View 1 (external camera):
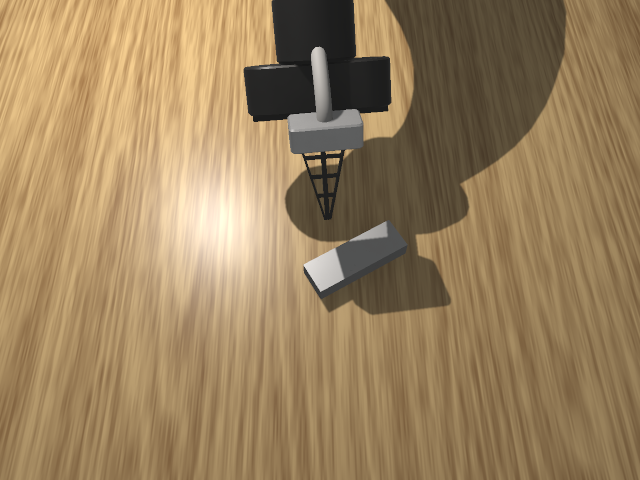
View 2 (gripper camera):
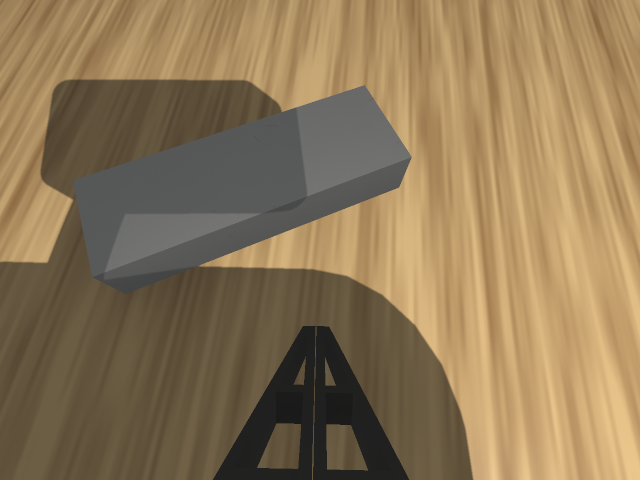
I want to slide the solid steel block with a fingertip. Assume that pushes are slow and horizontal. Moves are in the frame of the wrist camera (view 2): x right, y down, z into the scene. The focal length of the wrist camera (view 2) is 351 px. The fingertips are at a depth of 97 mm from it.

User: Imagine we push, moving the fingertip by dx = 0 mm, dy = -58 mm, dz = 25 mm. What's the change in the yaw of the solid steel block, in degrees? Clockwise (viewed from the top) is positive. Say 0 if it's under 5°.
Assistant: -25
